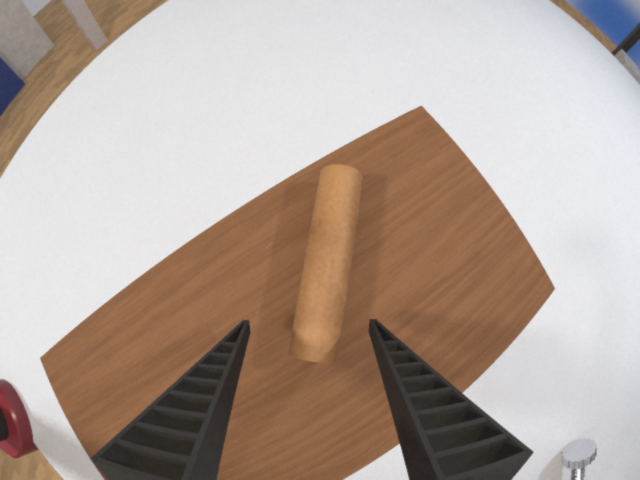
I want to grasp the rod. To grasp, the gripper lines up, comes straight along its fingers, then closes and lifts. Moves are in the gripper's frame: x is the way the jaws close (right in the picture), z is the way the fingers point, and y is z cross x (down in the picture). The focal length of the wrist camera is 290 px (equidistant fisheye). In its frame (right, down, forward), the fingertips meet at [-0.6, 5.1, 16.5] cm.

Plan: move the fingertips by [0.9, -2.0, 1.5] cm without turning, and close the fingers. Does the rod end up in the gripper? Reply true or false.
true
